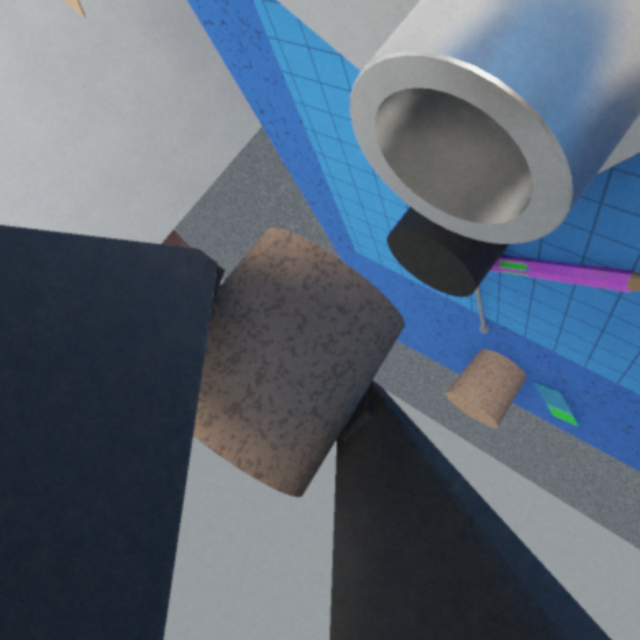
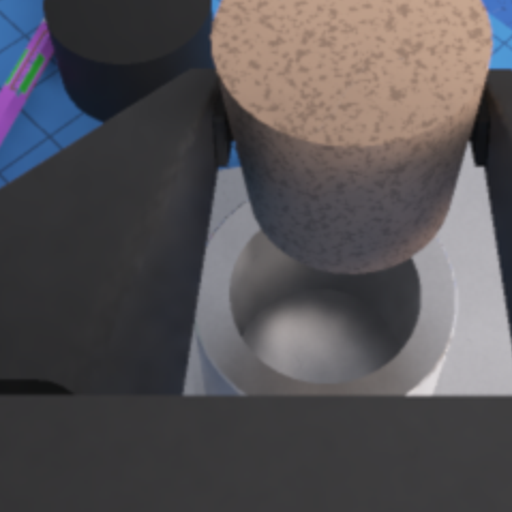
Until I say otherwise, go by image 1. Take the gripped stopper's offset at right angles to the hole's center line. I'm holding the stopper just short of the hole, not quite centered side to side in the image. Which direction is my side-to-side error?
Leftward.

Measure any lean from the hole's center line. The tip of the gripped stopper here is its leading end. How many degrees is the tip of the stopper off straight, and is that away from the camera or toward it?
3°, toward the camera

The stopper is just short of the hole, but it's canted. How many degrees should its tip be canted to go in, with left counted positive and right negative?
-2°

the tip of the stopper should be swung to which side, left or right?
right

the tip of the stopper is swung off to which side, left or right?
left

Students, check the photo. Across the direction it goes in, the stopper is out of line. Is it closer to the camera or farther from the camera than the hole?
Farther

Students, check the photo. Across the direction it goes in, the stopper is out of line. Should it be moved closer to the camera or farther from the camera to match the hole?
Closer

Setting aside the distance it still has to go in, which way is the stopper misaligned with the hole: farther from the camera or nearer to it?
Farther
